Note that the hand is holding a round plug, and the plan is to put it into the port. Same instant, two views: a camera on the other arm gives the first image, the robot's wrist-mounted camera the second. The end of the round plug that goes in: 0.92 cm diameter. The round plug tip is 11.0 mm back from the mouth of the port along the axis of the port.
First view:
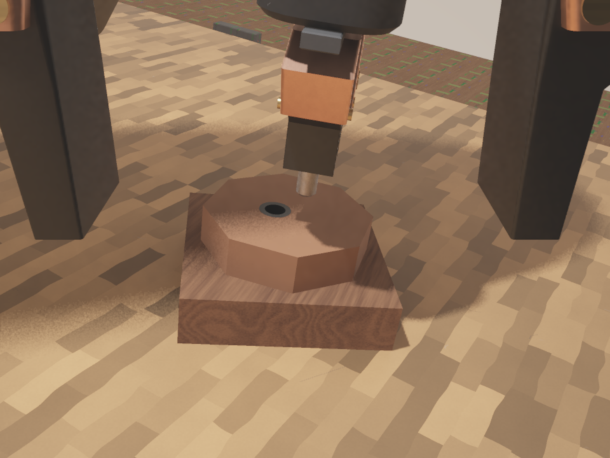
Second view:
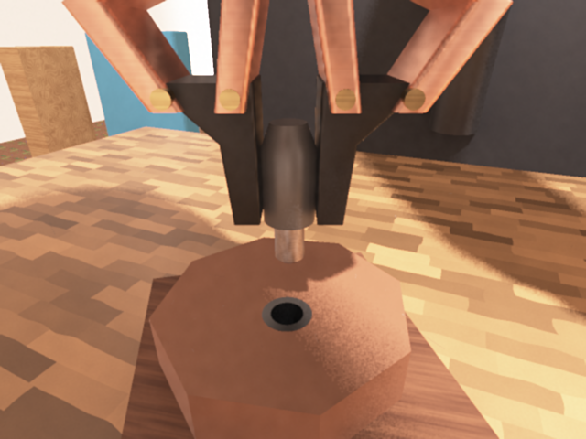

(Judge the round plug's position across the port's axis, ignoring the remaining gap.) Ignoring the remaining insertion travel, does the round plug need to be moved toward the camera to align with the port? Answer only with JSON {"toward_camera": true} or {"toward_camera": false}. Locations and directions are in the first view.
{"toward_camera": false}
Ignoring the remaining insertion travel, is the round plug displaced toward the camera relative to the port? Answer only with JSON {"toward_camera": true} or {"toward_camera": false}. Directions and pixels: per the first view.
{"toward_camera": true}
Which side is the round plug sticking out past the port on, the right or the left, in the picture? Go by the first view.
right
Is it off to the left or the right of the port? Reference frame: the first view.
right
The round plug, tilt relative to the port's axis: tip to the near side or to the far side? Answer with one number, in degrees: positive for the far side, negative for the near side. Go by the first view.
-0.3
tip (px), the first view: [305, 193]
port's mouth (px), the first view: [275, 209]
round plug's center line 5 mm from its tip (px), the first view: [307, 183]
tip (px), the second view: [289, 258]
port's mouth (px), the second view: [287, 313]
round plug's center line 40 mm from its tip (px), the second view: [288, 130]
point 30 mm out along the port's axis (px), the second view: [286, 223]
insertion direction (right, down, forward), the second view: [0.00, 0.89, 0.45]
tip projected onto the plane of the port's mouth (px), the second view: [289, 286]
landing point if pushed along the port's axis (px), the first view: [302, 215]
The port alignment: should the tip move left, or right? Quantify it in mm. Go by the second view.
left, 0.9 mm
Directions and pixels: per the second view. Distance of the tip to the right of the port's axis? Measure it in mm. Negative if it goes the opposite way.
0.9
